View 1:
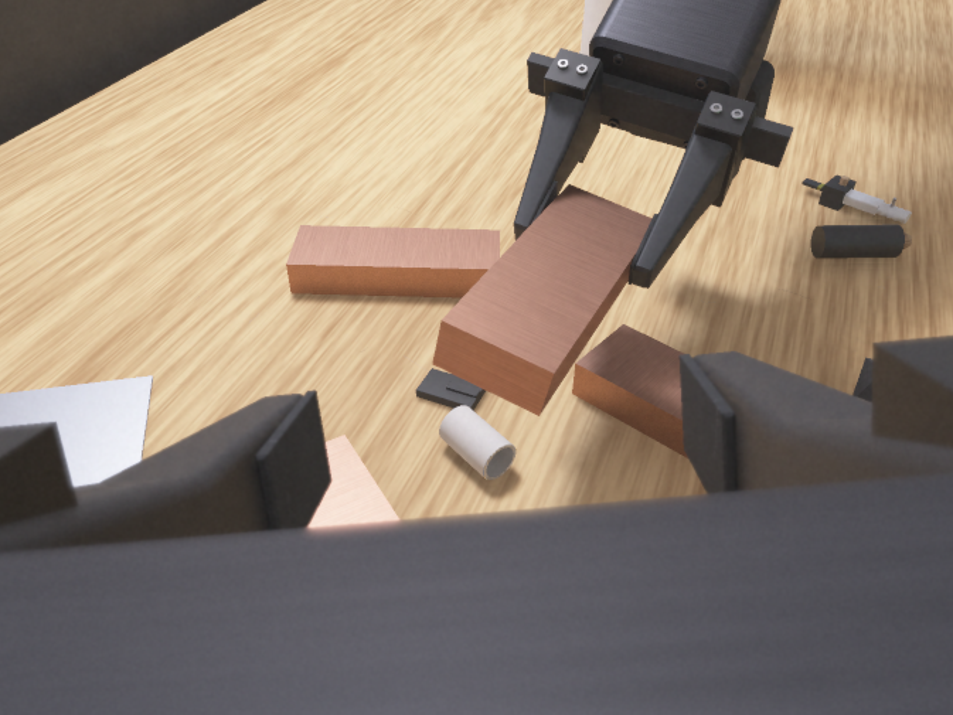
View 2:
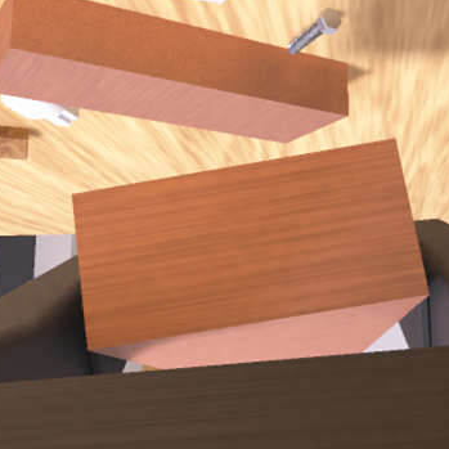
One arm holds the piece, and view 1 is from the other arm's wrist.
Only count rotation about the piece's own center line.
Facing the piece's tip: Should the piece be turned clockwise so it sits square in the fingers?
no
